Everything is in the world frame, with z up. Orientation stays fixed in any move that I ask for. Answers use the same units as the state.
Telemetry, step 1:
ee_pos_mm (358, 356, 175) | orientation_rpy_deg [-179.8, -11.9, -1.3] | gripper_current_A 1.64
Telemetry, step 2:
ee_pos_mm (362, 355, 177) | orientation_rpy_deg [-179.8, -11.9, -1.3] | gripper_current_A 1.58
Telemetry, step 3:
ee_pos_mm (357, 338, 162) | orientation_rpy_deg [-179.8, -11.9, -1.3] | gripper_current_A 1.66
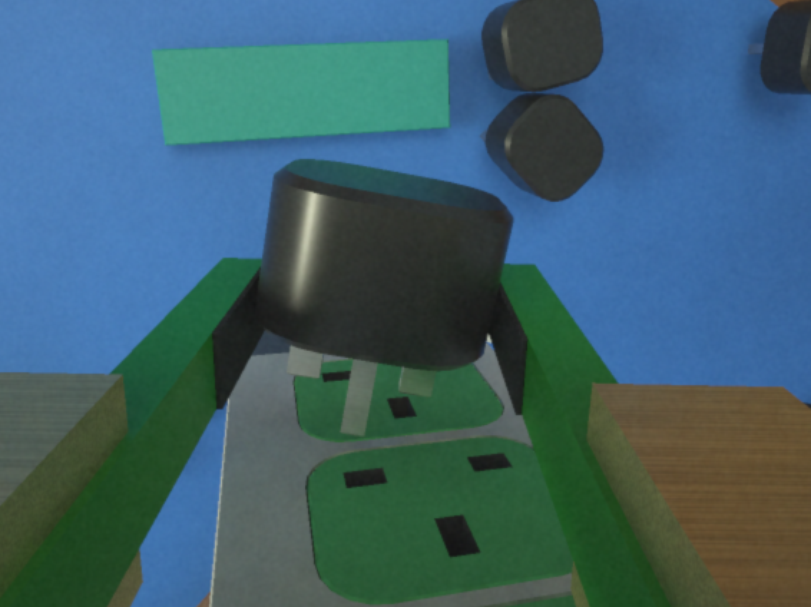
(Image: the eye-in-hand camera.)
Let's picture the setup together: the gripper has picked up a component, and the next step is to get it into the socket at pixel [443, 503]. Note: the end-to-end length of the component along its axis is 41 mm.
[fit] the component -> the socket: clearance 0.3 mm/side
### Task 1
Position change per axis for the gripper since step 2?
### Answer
(-5, -17, -15)
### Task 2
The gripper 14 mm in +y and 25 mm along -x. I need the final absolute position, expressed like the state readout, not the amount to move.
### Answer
(332, 352, 162)
